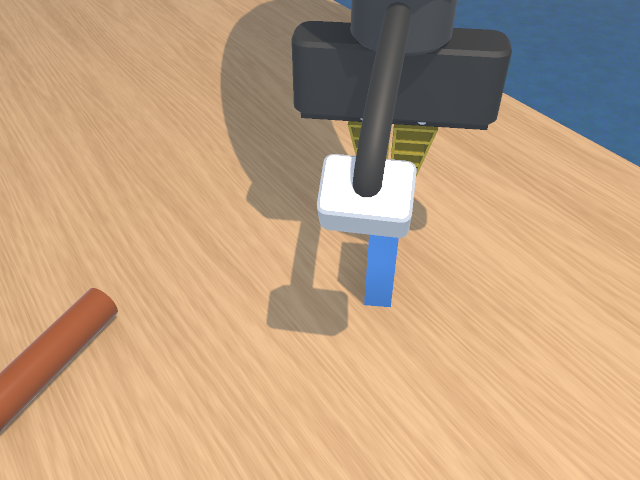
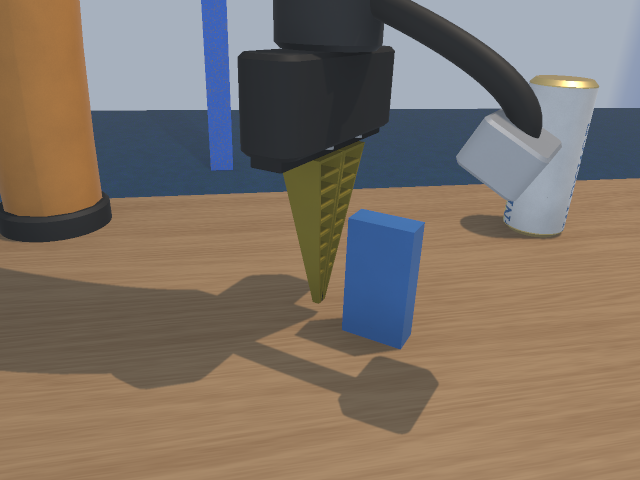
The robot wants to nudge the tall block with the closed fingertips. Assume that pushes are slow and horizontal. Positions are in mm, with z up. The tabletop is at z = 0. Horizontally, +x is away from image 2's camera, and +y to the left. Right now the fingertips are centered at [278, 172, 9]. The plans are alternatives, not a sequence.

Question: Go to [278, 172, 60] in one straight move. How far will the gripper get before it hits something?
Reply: All the way

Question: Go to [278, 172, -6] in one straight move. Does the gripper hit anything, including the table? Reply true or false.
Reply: true

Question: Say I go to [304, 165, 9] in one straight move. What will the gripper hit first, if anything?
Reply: Nothing

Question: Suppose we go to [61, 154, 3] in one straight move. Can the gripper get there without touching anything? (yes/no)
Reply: no

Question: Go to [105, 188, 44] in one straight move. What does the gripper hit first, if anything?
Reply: Nothing
